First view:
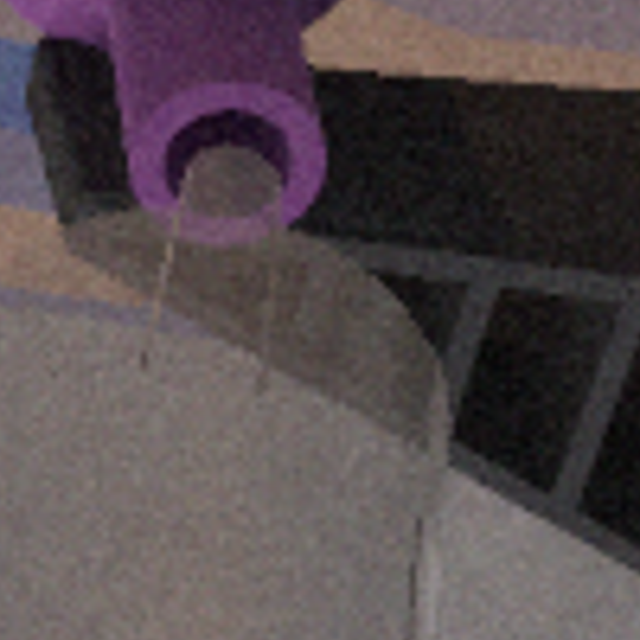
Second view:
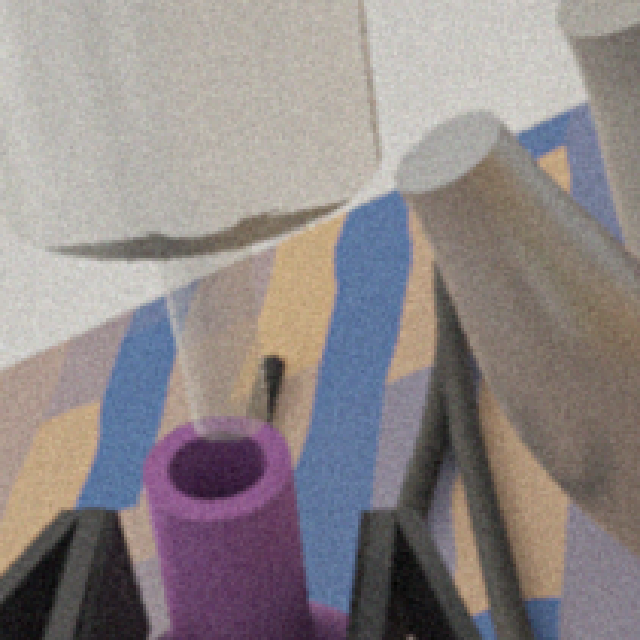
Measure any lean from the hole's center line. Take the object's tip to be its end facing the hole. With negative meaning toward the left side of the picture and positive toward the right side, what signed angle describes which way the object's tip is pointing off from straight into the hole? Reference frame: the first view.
+11°
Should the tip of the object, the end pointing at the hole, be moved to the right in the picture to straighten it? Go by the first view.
No
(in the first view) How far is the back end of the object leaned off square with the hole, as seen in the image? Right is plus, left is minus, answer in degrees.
-11°
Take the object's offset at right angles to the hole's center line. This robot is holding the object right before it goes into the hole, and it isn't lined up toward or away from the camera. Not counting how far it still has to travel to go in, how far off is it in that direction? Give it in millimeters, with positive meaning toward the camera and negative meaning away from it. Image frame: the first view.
+1.4 mm
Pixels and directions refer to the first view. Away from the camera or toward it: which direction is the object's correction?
Away from the camera.
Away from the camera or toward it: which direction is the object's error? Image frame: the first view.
Toward the camera.
